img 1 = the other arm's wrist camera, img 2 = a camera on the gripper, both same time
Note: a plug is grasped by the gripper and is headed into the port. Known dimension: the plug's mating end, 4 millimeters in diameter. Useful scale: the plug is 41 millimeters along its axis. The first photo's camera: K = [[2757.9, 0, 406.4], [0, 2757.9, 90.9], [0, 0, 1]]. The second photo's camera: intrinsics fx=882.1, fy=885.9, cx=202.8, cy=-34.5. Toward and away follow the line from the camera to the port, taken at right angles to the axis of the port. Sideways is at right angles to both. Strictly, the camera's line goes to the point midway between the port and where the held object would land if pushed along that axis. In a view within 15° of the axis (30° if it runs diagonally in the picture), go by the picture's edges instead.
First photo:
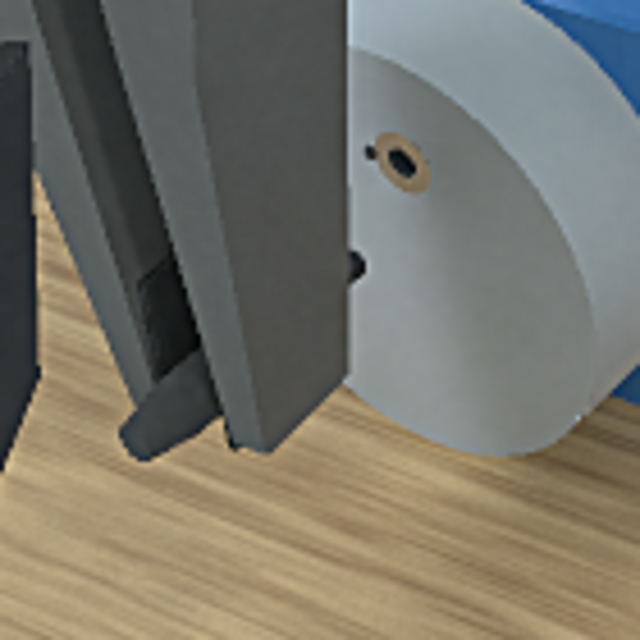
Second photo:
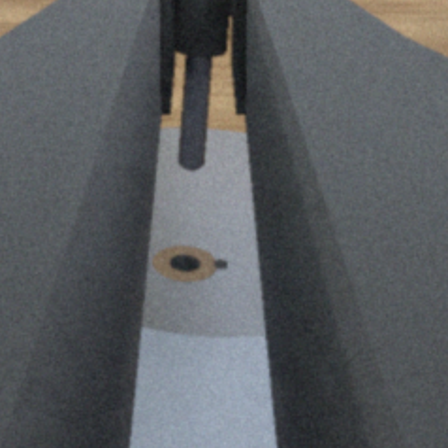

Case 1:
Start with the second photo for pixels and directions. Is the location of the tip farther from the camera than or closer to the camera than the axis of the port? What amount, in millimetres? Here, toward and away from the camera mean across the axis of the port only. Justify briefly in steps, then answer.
The second photo: tip at (190, 166), port at (185, 263)
The first photo: tip at (357, 259), port at (402, 162)
Let g be the gap along the axis, d the offset away from the second photo's camera, and s the offset to the right in the second photo
s ≈ -0.2 mm
In the second photo it looks 13.4 mm out along the axis: 0.85 g + 0.52 d = 13.4
In the first photo it looks 5.9 mm across the axis (down is positive): 0.7 d - 0.72 s = 5.9
Solving: g = 10.7 mm, d = 8.2 mm
So: 8.2 mm farther
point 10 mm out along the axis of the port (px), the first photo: (351, 203)
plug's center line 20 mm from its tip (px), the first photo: (252, 346)
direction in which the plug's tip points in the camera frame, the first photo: [0.63, -0.49, 0.60]
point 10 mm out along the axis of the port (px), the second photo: (190, 197)
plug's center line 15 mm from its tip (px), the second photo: (198, 69)
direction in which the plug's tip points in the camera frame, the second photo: [-0.07, 0.97, 0.22]
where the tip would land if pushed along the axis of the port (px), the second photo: (186, 233)
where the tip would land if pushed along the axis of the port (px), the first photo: (410, 215)
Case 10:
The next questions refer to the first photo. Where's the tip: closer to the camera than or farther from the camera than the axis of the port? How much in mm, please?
5.8 mm farther
